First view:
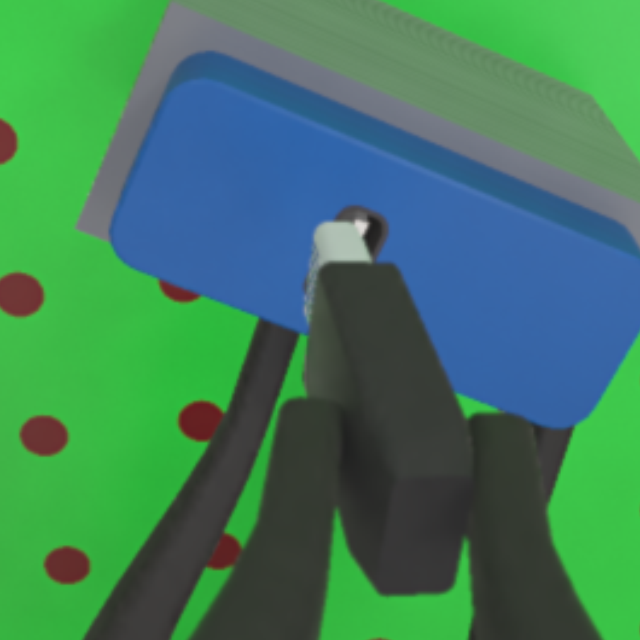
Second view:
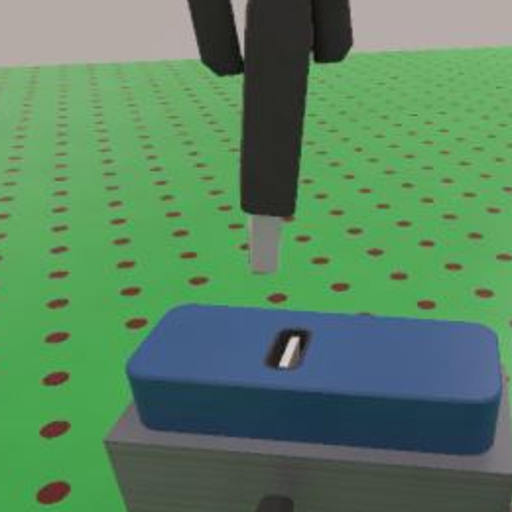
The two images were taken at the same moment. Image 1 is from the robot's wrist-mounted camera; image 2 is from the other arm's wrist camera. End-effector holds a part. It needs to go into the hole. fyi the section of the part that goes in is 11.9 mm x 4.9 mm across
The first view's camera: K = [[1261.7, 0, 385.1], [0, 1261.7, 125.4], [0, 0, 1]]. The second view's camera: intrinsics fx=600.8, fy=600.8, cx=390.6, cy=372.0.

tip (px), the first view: (331, 270)
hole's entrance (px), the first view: (346, 258)
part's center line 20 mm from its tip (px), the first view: (368, 377)
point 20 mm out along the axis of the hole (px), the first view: (353, 339)
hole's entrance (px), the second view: (288, 348)
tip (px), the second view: (262, 257)
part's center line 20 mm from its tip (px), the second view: (270, 139)
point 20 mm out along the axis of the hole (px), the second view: (279, 244)
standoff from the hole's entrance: 15.5 mm
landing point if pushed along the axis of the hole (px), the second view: (271, 333)
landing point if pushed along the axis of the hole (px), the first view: (327, 213)

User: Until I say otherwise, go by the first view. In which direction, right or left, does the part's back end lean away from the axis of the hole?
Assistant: right

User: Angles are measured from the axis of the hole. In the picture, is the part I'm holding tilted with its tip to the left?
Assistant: Yes

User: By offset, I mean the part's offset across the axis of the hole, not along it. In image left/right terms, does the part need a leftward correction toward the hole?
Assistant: No

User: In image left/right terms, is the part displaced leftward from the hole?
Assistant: Yes

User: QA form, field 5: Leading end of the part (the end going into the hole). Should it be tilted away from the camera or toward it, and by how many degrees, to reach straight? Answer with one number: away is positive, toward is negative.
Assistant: 5°

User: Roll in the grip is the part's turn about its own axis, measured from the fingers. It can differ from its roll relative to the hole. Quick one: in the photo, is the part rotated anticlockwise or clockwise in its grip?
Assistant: It's rotated clockwise in its grip.

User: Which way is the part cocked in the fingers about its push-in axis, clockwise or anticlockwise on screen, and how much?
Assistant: clockwise, 4°

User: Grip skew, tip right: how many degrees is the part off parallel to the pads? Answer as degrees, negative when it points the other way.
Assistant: -14

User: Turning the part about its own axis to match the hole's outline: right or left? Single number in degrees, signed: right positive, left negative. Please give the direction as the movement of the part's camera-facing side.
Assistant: 17

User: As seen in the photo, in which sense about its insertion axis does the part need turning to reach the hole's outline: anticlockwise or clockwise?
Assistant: clockwise

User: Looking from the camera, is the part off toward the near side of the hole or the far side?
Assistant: Near side

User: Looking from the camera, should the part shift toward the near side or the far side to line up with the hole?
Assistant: Far side

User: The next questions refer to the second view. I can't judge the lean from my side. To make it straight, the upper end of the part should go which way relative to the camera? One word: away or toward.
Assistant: away
